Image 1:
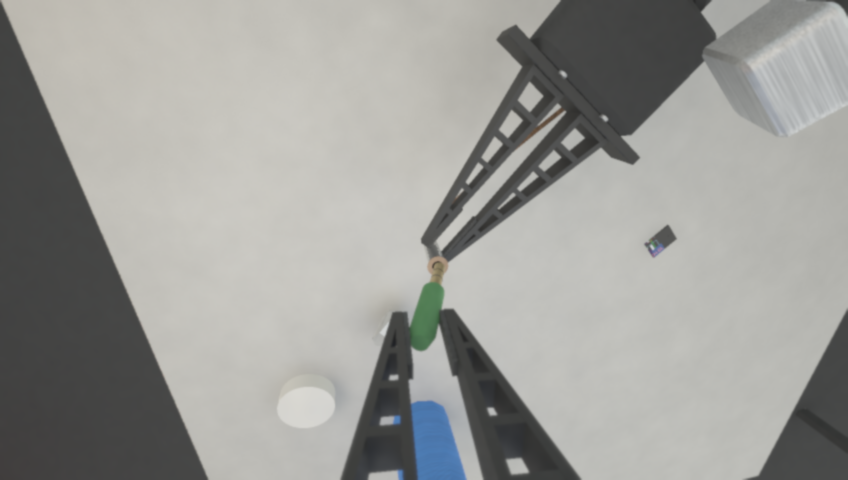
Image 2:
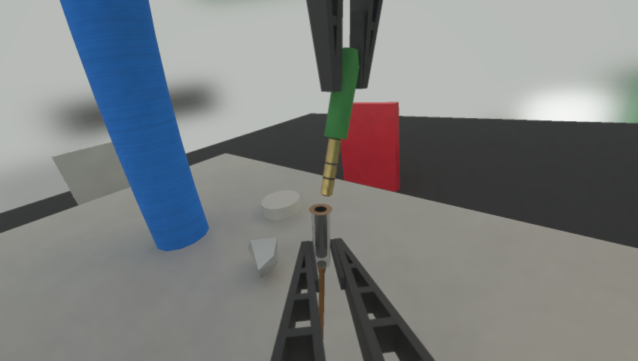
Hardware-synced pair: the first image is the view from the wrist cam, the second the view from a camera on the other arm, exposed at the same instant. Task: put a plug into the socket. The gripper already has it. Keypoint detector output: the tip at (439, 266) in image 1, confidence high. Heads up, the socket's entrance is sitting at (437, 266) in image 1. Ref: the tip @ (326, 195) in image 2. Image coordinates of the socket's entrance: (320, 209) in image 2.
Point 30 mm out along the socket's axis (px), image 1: (445, 290)
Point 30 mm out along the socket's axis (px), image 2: (319, 156)
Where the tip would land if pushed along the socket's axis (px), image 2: (326, 211)
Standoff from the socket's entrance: 9.7 mm

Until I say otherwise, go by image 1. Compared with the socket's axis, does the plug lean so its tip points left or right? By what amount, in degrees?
Right, 13.9°
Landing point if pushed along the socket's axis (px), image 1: (437, 260)
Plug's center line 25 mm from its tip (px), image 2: (333, 147)
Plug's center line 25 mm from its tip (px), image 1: (434, 287)

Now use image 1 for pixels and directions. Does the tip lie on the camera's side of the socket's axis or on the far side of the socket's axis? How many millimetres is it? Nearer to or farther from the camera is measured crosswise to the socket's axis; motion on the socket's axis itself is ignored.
Camera's side, 4.0 mm

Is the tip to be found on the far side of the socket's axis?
No
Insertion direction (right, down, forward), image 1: [-0.10, -0.34, 0.93]

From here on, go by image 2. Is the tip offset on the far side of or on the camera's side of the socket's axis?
Camera's side

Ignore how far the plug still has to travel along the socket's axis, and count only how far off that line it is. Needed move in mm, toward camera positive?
-2.7 mm
